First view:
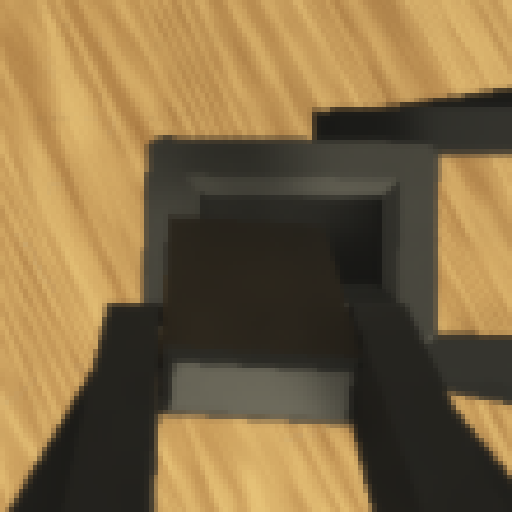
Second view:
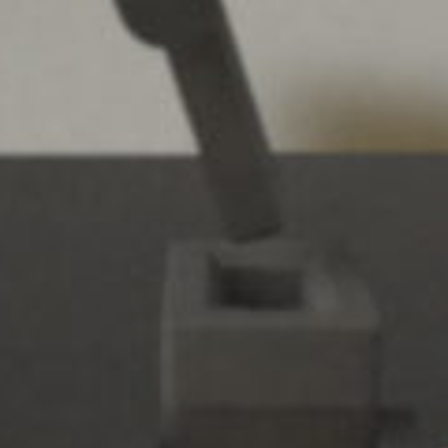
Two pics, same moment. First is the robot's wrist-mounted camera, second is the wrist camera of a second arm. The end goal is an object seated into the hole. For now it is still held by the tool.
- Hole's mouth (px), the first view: (290, 238)
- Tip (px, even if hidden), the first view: (243, 244)
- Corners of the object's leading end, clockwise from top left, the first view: (177, 221), (312, 231), (309, 267), (174, 258)
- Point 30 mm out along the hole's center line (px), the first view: (290, 234)
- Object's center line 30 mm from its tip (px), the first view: (256, 352)
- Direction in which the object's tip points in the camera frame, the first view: [-0.07, -0.19, 0.98]
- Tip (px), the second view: (259, 217)
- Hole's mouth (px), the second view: (267, 277)
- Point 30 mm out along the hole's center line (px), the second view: (274, 14)
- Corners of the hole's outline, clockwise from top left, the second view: (222, 252), (304, 253), (319, 305), (223, 304)
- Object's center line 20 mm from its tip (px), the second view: (206, 58)
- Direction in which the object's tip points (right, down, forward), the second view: [0.30, 0.90, 0.31]
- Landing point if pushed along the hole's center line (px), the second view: (258, 264)
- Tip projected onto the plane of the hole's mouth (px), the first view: (245, 245)

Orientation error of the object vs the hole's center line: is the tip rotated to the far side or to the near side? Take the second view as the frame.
Far side

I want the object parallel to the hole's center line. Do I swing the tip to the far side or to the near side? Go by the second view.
Near side

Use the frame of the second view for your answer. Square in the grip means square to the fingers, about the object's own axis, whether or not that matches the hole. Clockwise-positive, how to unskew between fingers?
-4°

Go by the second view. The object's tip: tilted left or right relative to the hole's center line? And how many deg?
Right, 19 deg

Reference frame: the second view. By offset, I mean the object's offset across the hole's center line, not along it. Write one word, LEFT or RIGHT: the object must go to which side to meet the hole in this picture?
RIGHT

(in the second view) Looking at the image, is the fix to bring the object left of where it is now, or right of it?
The fix is to bring it right.

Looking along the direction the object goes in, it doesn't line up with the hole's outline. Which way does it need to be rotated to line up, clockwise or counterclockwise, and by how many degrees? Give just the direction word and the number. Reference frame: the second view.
counterclockwise 4

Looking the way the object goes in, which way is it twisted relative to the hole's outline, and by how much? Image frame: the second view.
Clockwise, 4°

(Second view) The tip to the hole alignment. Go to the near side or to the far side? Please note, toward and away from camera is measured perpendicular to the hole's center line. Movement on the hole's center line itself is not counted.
Near side

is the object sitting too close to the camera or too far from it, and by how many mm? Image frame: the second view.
too far from the camera, 5.1 mm

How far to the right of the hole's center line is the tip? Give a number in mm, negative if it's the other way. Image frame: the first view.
-5.2

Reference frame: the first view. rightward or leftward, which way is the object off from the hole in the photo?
leftward

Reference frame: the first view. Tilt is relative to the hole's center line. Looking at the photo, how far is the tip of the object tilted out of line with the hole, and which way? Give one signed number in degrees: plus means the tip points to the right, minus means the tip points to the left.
-4°
